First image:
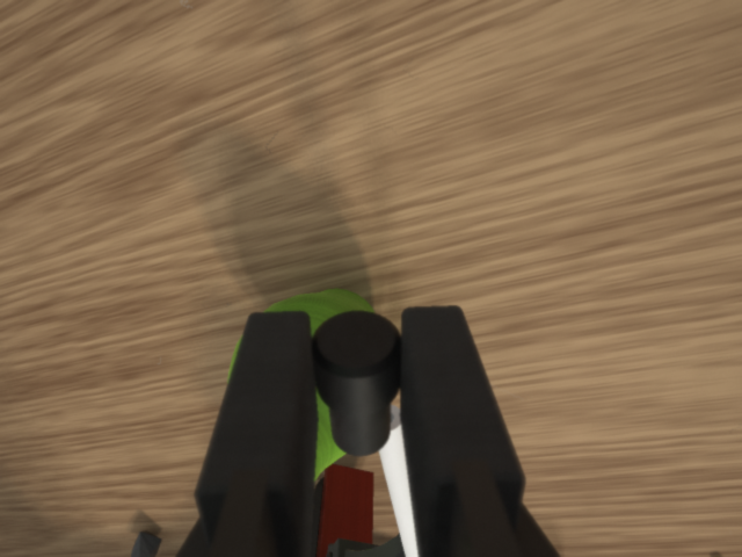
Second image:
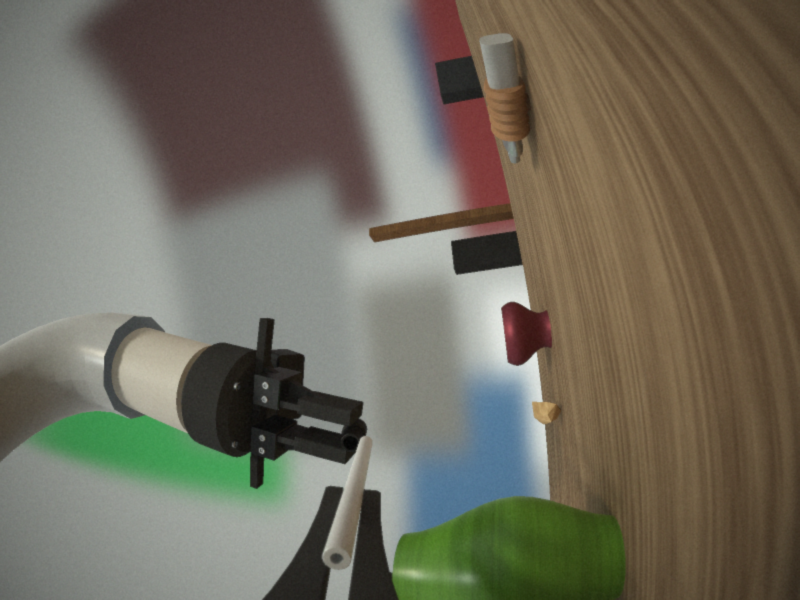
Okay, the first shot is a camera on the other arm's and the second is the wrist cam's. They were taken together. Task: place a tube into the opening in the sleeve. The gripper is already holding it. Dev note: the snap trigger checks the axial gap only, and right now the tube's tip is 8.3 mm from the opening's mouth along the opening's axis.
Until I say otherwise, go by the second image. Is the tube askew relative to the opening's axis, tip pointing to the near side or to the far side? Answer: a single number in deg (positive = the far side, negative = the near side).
+7.3
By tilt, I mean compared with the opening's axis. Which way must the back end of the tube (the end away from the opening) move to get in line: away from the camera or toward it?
Away from the camera
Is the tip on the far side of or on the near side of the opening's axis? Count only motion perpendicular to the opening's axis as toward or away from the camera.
Near side
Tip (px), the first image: [386, 417]
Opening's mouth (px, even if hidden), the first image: [361, 430]
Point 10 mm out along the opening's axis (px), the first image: [362, 460]
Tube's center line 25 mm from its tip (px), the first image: [400, 479]
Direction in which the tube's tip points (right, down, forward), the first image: [-0.15, -0.75, -0.65]
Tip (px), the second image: [366, 442]
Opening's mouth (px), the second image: [350, 443]
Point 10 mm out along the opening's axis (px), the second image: [348, 450]
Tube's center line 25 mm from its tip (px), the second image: [362, 456]
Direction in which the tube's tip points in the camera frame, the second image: [-0.02, 0.12, 0.99]
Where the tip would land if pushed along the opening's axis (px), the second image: [367, 436]
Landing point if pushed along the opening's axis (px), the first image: [386, 392]
